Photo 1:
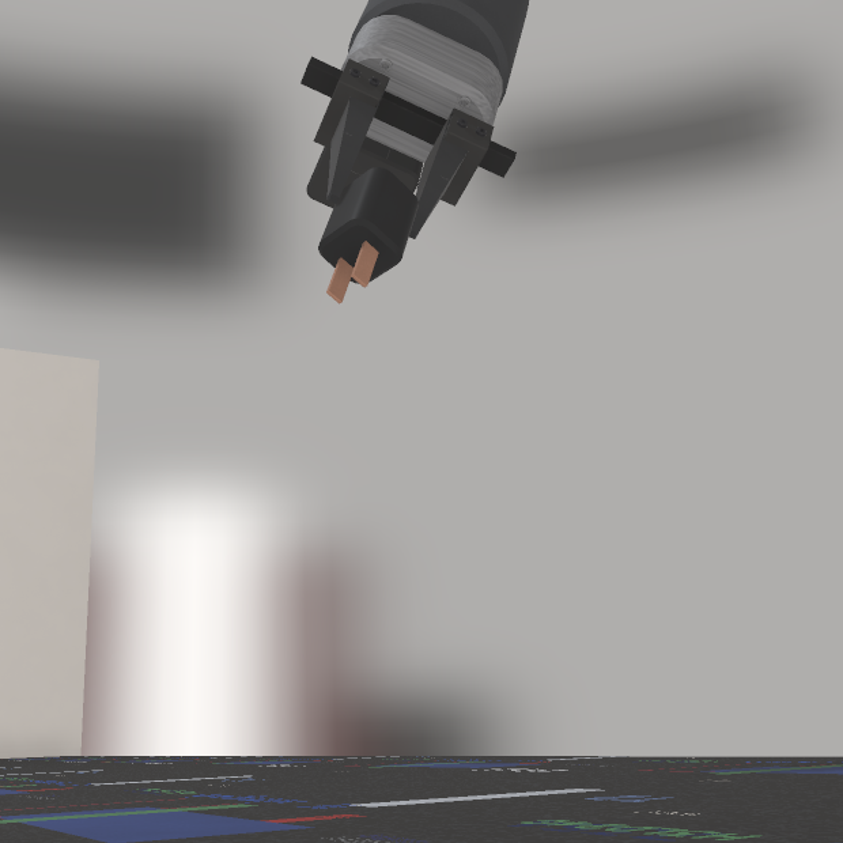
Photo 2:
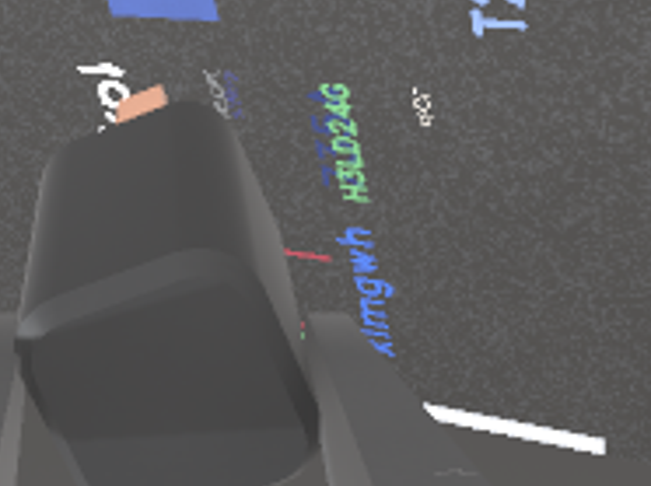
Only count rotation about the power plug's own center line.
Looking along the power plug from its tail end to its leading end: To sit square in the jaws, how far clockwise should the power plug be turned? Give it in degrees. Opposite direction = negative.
+23
